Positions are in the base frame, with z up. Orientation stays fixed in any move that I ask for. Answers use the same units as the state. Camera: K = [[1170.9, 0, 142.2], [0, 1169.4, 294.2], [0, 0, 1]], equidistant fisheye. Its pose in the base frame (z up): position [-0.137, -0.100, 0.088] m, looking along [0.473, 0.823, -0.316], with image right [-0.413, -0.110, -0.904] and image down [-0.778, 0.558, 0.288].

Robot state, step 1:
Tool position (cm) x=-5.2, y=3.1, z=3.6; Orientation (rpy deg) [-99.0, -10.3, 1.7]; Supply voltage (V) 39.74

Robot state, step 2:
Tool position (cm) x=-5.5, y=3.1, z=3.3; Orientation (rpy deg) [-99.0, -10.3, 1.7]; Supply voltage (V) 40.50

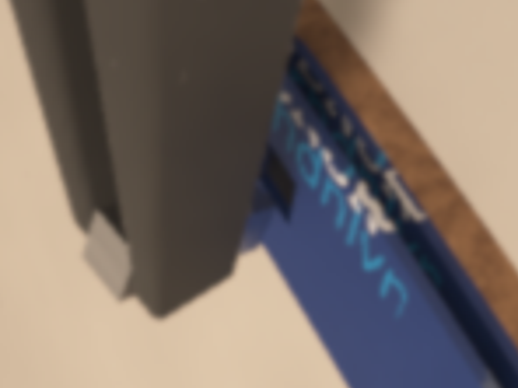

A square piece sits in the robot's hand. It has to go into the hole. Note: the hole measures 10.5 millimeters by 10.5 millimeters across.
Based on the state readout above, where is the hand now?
x=-5.5, y=3.1, z=3.3
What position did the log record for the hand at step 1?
x=-5.2, y=3.1, z=3.6
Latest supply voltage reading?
40.50 V
